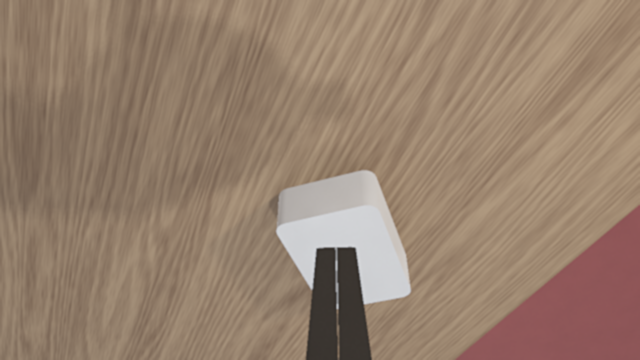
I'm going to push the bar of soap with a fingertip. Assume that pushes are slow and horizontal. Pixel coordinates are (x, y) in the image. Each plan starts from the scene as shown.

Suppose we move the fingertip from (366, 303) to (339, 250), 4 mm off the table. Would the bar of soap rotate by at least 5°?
Yes

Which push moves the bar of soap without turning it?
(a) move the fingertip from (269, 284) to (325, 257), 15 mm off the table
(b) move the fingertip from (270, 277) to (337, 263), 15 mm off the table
(a)

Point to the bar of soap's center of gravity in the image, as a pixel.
(346, 245)

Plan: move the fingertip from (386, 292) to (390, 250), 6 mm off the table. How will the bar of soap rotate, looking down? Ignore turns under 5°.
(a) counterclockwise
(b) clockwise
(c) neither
a

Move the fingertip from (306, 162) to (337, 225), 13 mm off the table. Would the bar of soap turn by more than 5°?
No

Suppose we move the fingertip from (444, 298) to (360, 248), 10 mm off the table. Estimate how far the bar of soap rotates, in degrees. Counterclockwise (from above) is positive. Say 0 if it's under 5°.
0

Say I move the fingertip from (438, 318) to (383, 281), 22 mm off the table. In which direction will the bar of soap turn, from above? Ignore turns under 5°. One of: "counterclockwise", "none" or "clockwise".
none
